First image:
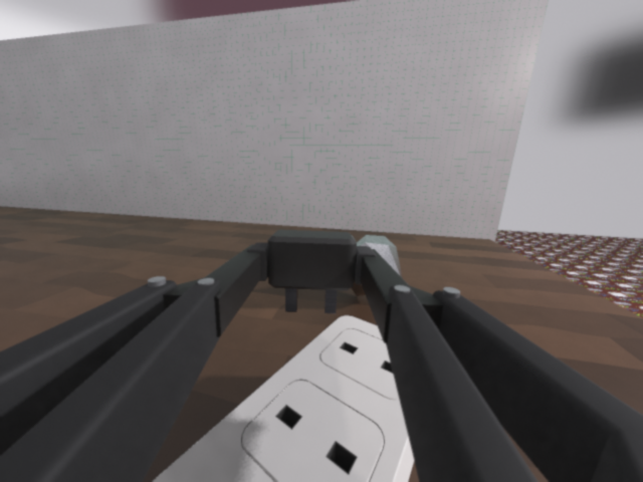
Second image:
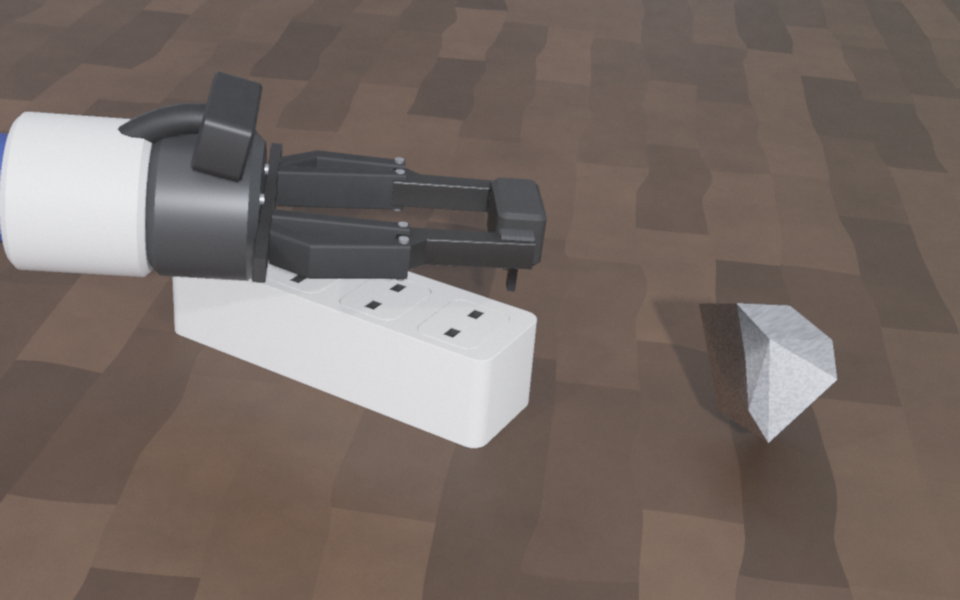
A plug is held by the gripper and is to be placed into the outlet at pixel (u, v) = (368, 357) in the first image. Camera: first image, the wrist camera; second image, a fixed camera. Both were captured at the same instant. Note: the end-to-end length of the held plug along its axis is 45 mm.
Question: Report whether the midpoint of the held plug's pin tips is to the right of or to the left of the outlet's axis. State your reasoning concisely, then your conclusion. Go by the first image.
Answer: Tip at [310, 311], outlet at [368, 357]
Gap along the axis ≈ 9.7 mm
Pushed straight in, it lands at [310, 326]
Its miss has a component of 59.1 px to the left
Scale that way ≈ 1.89 px/mm
Offset = 59.1 / 1.89 = 31.3 mm
Final answer: left
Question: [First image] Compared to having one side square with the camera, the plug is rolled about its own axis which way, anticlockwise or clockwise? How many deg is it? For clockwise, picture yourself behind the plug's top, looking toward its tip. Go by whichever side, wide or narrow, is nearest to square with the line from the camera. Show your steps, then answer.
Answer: Across its tip, its midline runs from [286, 310] to [335, 312]
Square to the camera, that would run from [285, 311] to [335, 311]
So it's rolled about 2° clockwise
Final answer: clockwise, 2°
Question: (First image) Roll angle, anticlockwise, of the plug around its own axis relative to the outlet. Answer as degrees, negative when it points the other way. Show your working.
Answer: Across its tip, its midline runs from [286, 310] to [335, 312]
Matched to the outlet, that would run from [292, 304] to [331, 319]
So it's rolled about 34° anticlockwise
Final answer: 34
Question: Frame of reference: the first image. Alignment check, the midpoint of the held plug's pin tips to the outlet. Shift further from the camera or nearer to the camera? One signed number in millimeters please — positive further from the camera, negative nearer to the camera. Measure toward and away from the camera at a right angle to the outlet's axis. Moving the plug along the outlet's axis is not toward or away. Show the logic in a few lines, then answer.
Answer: The first image: tip at [310, 311], outlet at [368, 357]
The second image: tip at [508, 277], outlet at [464, 323]
Let g be the gap along the axis, d the offset away from the first image's camera, and s the offset to the right in the first image
s ≈ -31.4 mm
In the first image it looks 17.5 mm out along the axis: 0.77 g + 0.63 d + 0.1 s = 17.5
In the second image it looks 20.2 mm across the axis (right is positive): 1.0 d + 0.02 s = 20.2
Solving: g = 9.8 mm, d = 20.8 mm
Final answer: -20.8
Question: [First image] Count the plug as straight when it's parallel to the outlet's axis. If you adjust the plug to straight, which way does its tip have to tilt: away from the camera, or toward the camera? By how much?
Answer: Away from the camera, 2 degrees
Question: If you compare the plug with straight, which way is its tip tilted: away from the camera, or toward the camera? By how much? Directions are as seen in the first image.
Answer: Toward the camera, 2 degrees
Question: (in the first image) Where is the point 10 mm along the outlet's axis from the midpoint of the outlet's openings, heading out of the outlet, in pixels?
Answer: [370, 339]
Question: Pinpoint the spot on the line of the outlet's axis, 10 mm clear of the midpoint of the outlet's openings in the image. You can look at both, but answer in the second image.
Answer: [465, 305]
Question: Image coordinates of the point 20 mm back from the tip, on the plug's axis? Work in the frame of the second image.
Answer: [513, 242]
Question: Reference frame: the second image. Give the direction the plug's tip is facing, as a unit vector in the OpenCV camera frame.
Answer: [-0.11, 0.87, 0.48]
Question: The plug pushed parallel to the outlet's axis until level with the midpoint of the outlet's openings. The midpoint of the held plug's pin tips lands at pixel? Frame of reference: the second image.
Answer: [506, 295]
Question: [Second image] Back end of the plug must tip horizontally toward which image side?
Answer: Left
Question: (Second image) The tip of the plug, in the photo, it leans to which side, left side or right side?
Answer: left
